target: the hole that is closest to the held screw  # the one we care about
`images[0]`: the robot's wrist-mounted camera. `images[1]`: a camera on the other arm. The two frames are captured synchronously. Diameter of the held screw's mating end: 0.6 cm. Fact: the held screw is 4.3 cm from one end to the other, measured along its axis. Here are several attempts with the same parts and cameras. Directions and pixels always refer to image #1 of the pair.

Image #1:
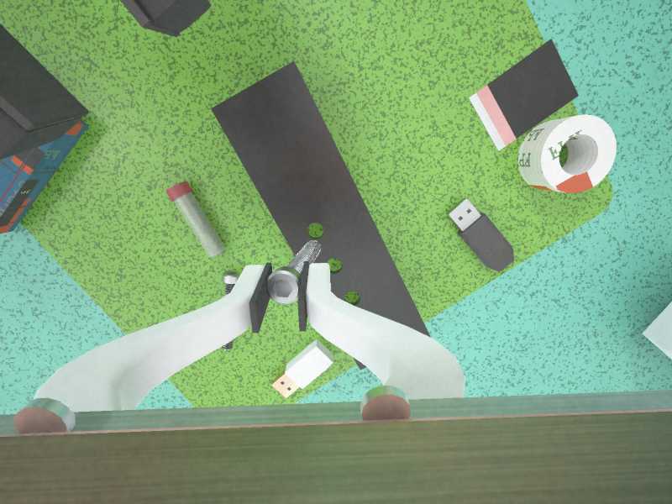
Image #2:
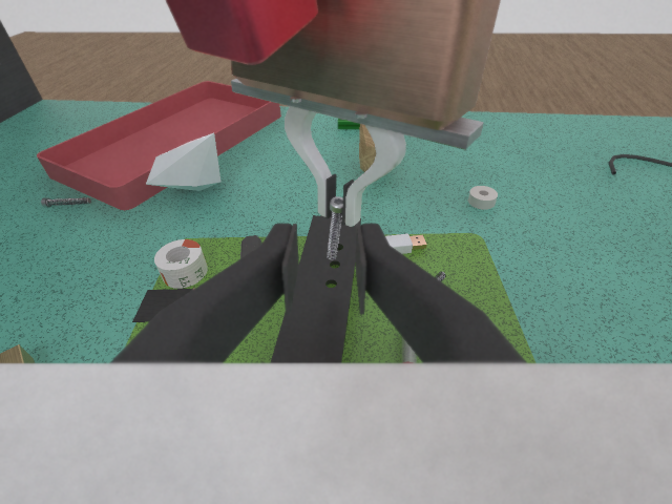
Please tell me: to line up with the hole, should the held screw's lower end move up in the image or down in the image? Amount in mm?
Up, 1.8 mm
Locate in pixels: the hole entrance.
(315, 231)
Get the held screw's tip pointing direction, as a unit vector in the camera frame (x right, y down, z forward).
[0.12, -0.26, 0.96]

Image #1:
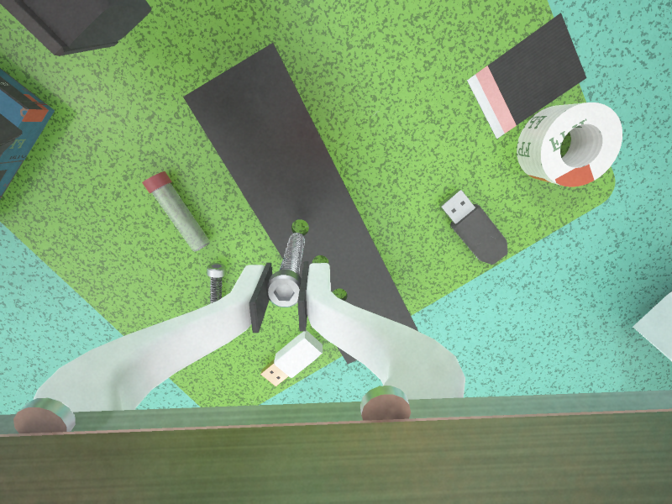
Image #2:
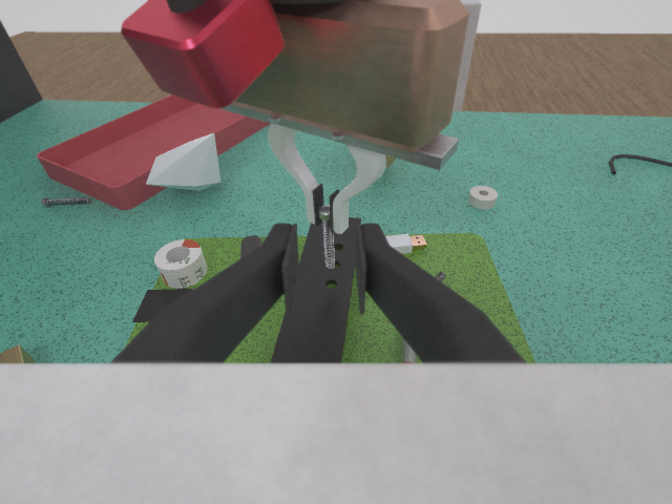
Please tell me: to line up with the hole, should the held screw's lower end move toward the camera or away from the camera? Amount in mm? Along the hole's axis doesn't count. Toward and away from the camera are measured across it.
0.0 mm
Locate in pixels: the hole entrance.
(300, 227)
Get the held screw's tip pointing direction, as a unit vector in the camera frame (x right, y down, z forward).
[-0.03, -0.34, 0.94]

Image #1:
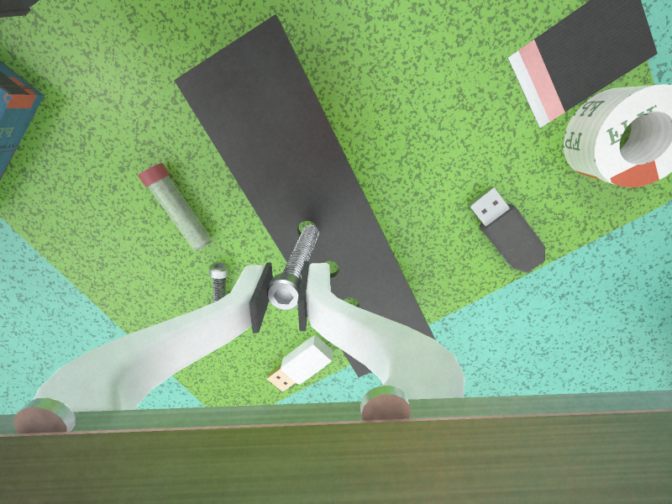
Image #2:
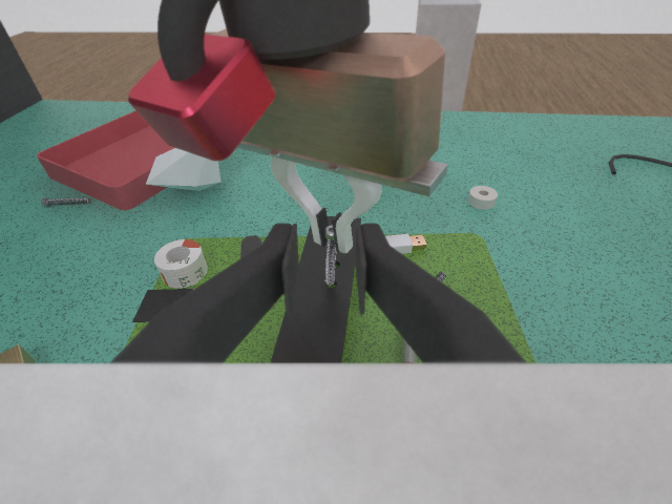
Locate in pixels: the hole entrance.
(307, 230)
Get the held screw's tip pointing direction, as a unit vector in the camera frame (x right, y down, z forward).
[0.10, -0.44, 0.89]

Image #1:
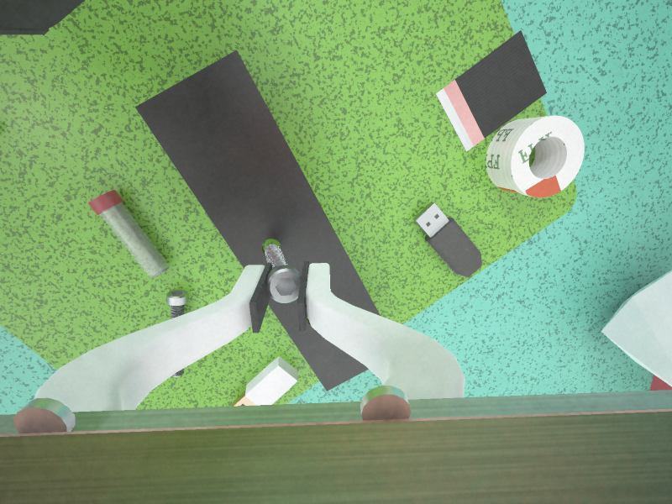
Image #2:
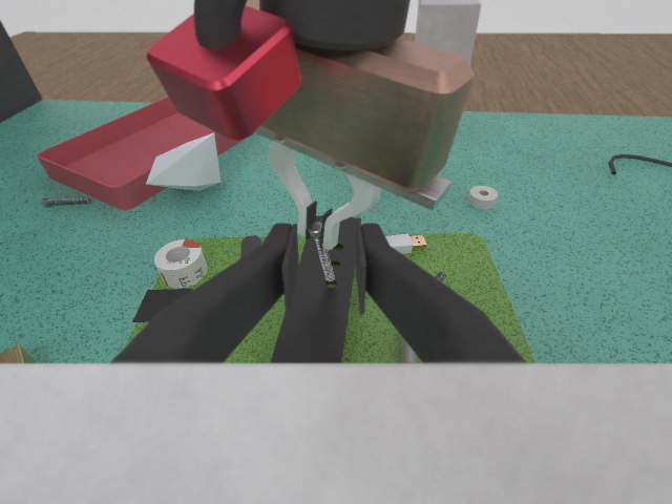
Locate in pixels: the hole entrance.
(271, 247)
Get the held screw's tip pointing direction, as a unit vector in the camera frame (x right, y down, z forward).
[-0.25, -0.21, 0.94]
